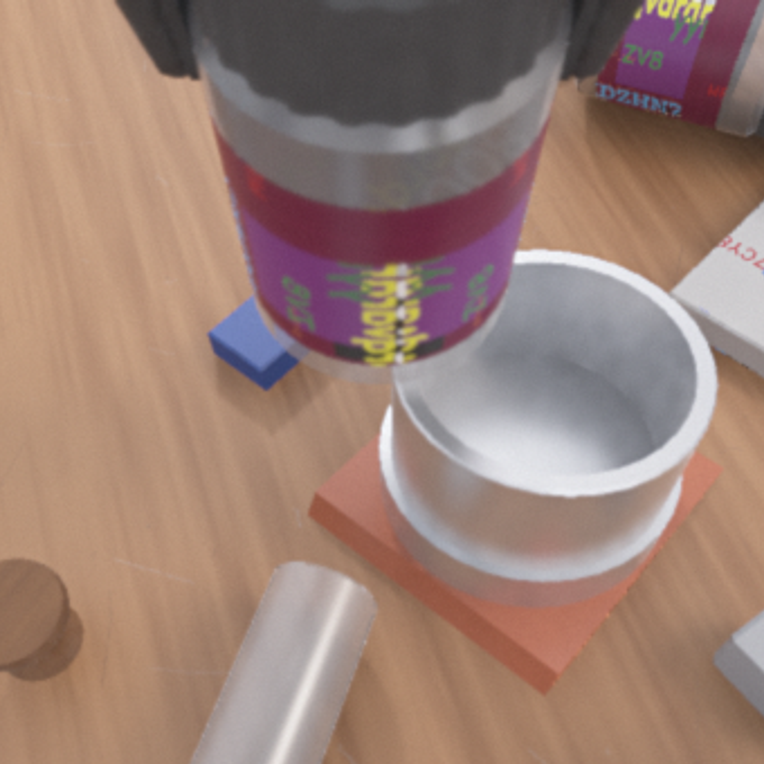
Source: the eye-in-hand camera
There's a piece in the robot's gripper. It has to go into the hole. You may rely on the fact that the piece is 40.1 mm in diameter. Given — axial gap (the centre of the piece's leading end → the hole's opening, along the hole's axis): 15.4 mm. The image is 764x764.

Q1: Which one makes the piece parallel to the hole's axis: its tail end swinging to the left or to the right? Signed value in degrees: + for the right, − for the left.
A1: -2
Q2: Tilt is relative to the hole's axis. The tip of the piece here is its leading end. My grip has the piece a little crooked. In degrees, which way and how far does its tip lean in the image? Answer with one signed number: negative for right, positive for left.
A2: 2°
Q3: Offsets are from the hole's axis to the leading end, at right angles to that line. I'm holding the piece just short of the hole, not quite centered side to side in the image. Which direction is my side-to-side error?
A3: Leftward.
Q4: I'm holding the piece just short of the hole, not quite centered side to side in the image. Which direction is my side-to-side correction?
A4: Rightward.
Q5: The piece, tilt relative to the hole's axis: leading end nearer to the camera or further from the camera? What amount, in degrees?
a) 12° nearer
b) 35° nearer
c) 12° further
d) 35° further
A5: c
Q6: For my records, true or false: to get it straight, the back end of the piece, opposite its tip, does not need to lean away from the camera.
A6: False
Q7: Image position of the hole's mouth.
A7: (553, 359)
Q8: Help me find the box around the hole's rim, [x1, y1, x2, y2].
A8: [412, 261, 696, 475]
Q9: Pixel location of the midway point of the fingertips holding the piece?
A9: (379, 57)
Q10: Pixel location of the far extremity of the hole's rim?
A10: (559, 262)
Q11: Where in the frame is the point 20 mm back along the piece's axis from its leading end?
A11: (379, 187)
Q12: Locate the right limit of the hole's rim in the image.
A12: (697, 375)
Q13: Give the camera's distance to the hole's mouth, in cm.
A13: 14.9 cm
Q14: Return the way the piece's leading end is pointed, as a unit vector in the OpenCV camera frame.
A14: [0.00, 0.32, 0.95]
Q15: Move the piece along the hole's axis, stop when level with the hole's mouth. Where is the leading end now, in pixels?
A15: (379, 347)
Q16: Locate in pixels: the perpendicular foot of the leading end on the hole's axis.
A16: (571, 291)
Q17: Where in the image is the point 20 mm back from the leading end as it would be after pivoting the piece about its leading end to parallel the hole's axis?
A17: (380, 165)
